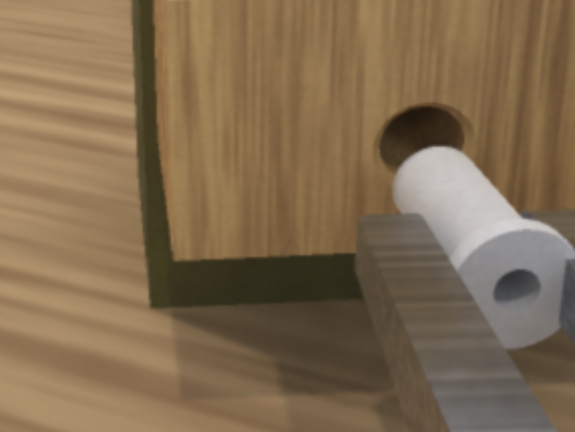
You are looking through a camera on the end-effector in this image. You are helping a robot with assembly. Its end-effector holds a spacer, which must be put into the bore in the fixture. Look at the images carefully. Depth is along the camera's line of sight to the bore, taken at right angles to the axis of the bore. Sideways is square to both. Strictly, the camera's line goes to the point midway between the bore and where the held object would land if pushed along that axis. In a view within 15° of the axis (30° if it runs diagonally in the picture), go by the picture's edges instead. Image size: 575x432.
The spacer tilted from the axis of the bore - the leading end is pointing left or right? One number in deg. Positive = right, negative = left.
-6
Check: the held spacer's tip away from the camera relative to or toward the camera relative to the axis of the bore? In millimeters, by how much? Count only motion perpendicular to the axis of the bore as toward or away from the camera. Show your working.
Leading end at (434, 185), bore at (424, 148)
Gap along the axis ≈ 6.8 mm
Pushed straight in, it lands at (418, 155)
Its miss has a component of 3.3 px away from the camera
Scale that way ≈ 7.22 px/mm
Offset = 3.3 / 7.22 = 0.5 mm
=> 0.5 mm away
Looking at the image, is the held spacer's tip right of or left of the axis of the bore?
left
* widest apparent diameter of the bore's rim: 87 px
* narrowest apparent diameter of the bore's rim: 72 px
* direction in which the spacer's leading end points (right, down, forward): [-0.07, -0.31, 0.95]
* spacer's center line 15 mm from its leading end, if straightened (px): (477, 264)
